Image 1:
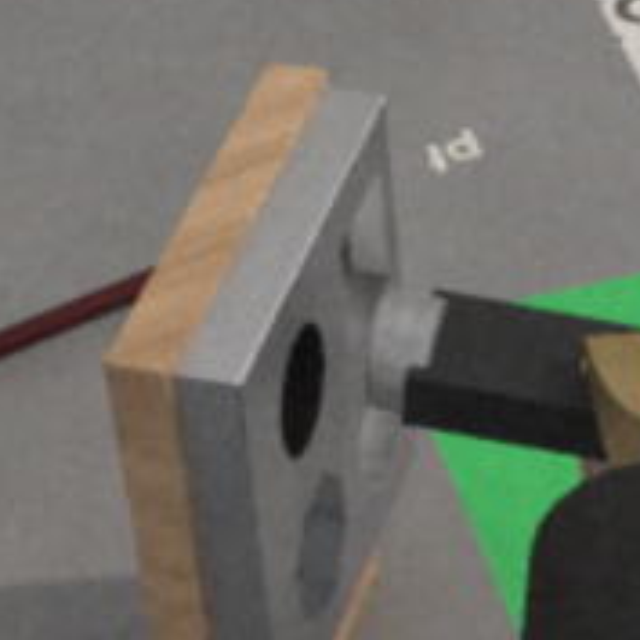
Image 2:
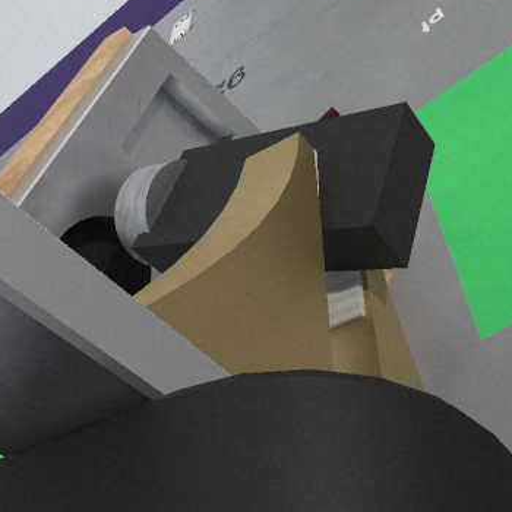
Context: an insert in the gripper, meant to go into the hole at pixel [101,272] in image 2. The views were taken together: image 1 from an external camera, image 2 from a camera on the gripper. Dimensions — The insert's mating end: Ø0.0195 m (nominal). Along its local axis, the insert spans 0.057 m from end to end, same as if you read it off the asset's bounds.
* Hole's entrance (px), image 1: (302,390)
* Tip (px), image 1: (377,348)
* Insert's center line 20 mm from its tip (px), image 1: (498,370)
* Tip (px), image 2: (153,215)
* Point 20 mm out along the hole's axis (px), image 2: (155,269)
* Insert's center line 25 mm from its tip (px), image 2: (246,202)
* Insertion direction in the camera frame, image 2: [-0.68, 0.22, 0.70]
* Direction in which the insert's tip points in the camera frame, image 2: [-0.78, 0.20, 0.60]
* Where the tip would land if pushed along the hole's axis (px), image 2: (131,219)
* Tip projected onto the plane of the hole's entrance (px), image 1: (325,340)
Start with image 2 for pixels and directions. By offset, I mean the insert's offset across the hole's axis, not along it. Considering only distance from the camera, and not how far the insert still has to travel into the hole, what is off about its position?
It is too far from the camera
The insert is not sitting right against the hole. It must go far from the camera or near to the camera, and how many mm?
Near to the camera, by 7 mm.
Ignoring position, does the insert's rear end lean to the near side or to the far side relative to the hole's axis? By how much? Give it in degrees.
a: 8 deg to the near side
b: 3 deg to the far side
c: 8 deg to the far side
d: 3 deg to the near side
c
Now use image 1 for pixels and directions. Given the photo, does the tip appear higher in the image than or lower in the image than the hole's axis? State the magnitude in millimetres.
8 mm higher
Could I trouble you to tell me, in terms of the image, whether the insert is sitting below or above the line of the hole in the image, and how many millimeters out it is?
Above, 8 mm
